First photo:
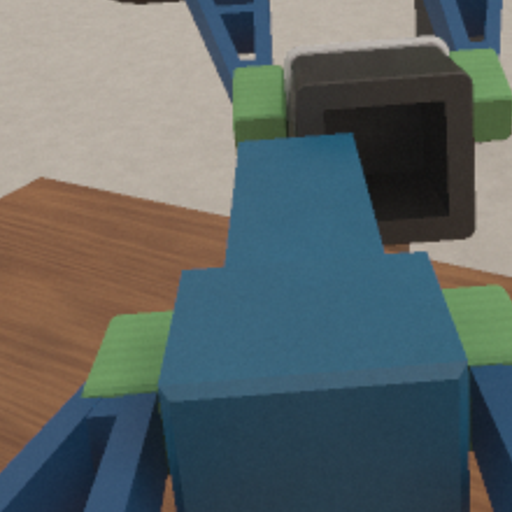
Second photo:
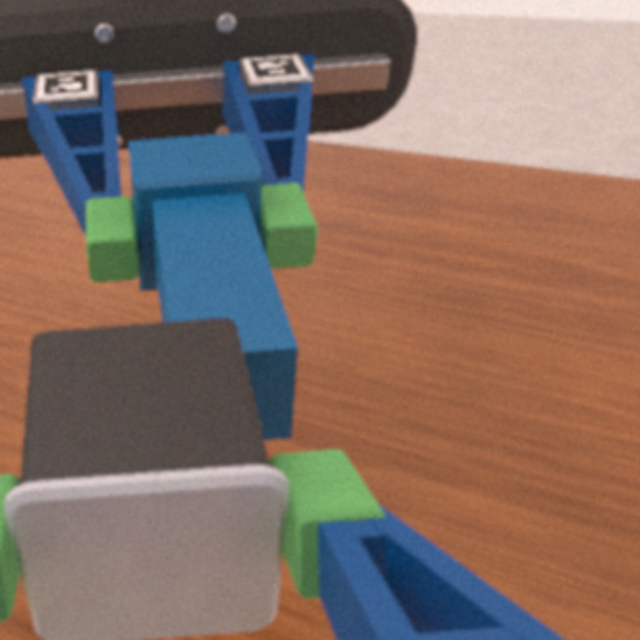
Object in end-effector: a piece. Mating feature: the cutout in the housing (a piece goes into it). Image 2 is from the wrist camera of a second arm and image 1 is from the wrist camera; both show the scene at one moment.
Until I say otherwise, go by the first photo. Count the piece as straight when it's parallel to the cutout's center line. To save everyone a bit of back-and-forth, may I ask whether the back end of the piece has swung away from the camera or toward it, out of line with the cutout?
Away

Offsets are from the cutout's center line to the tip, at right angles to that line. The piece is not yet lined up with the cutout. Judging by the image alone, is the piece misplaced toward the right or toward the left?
Toward the left
